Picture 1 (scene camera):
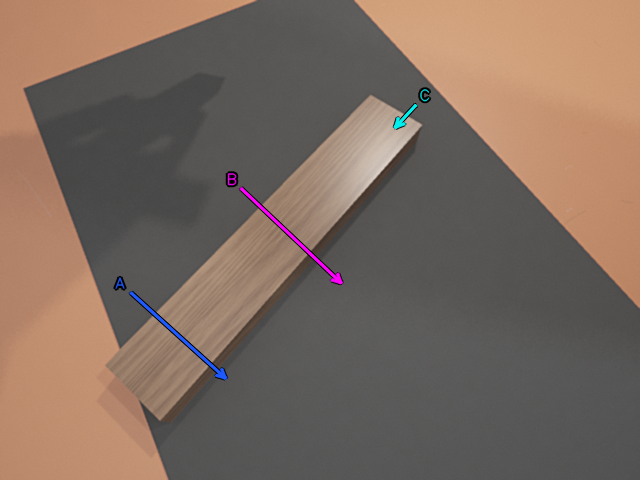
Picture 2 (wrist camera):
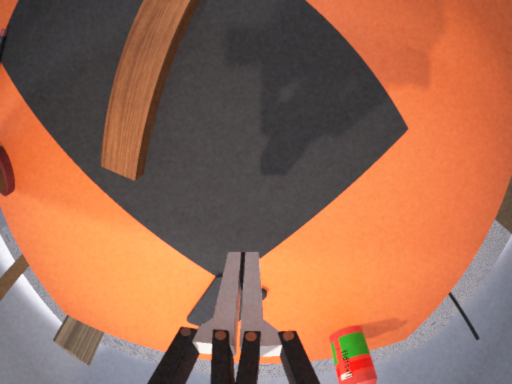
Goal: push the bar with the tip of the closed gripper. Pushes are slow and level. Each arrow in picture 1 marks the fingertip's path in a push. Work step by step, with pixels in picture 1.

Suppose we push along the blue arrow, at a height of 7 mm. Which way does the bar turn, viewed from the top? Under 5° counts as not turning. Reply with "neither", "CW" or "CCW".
Center of mass: [284, 235]
Path: [131, 293] to [225, 377]
Looking along the push, its line passes 81 mm right of the center of mass.
Pushing on the right turns it counterclockwise.
Answer: CCW
